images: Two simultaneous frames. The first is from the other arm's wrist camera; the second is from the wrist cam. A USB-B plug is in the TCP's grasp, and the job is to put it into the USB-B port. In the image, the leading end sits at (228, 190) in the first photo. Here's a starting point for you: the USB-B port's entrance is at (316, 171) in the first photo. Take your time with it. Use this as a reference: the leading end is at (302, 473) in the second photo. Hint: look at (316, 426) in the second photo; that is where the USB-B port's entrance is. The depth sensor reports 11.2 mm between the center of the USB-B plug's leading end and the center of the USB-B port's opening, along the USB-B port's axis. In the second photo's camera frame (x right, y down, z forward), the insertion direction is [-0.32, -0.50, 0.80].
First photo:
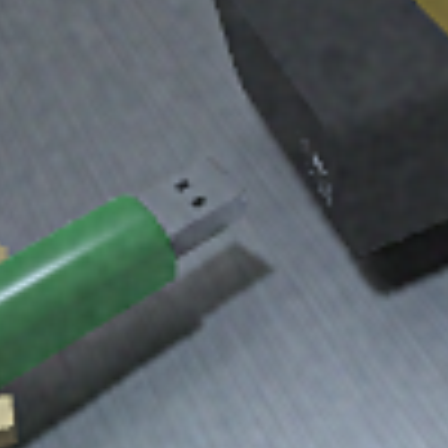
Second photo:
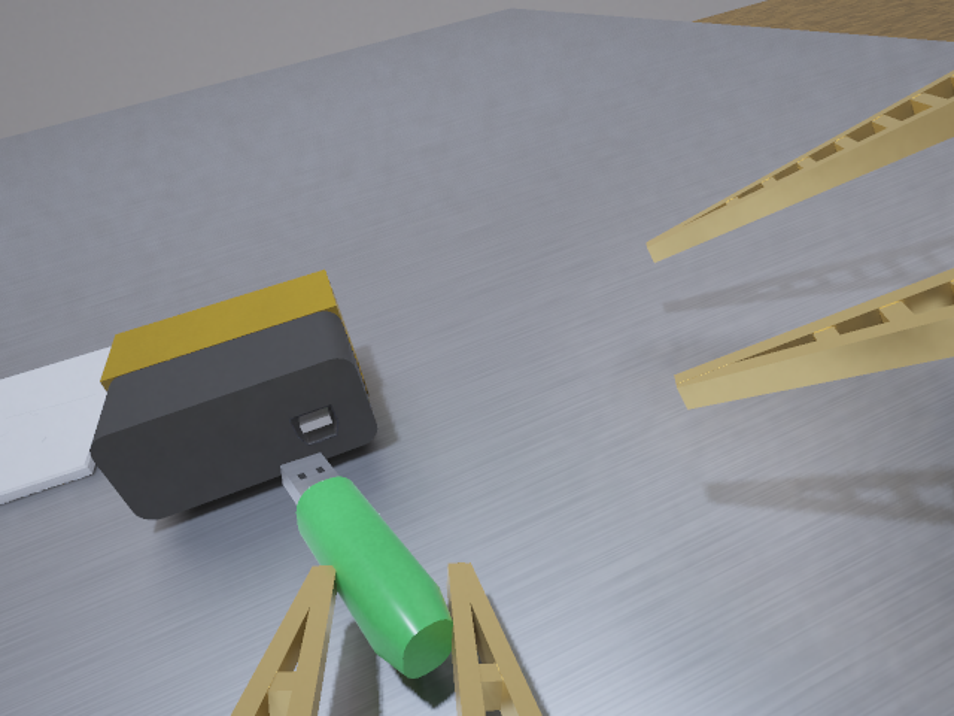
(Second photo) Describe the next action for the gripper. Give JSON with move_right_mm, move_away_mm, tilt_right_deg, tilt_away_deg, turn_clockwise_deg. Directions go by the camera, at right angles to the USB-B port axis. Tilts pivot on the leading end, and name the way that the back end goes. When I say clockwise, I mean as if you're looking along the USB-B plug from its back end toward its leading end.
{"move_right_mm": 4.3, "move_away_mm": -2.3, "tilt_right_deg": -17, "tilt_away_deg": 5, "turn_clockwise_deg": -15}
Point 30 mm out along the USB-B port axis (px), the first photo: (93, 256)
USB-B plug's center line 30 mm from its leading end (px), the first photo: (21, 312)
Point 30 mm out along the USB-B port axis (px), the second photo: (335, 530)
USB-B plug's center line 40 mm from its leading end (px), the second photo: (401, 610)
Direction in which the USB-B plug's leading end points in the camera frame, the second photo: [-0.58, -0.37, 0.73]
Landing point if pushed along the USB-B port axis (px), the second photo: (297, 438)
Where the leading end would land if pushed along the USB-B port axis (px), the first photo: (306, 160)
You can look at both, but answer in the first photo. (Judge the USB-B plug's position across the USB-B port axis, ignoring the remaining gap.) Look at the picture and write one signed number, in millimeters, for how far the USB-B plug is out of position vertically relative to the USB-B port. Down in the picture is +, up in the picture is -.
-1.8 mm
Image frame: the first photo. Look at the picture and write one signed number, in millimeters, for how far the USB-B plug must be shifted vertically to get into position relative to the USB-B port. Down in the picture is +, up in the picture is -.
+1.8 mm
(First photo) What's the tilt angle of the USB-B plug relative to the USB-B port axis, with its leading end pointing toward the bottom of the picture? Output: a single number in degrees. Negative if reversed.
-10
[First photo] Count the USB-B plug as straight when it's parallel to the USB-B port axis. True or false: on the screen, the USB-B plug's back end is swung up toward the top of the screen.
False
